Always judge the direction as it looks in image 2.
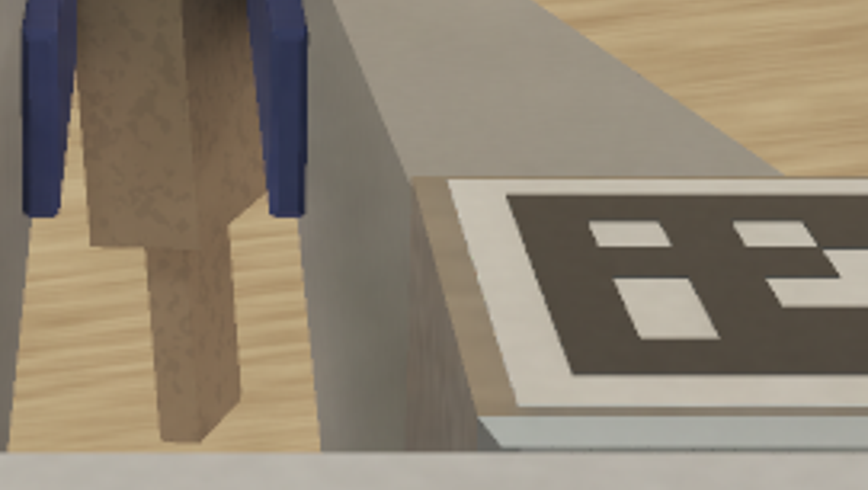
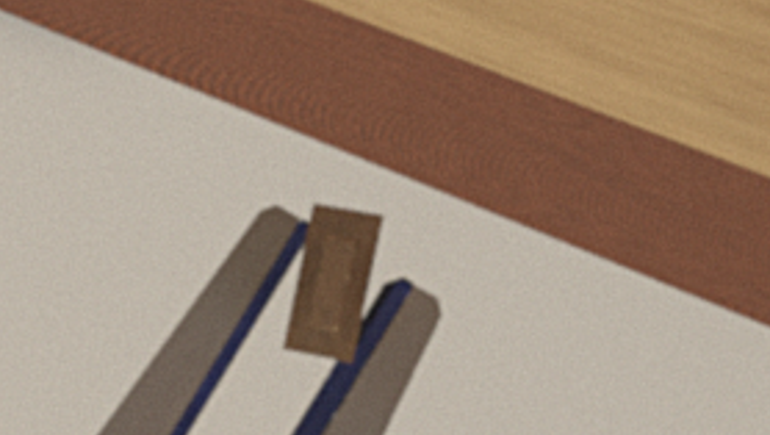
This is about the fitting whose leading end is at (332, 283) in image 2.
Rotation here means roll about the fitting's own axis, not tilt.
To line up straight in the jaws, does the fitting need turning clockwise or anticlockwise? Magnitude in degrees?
Clockwise, 20 degrees
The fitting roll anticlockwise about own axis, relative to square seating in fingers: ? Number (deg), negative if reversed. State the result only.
20
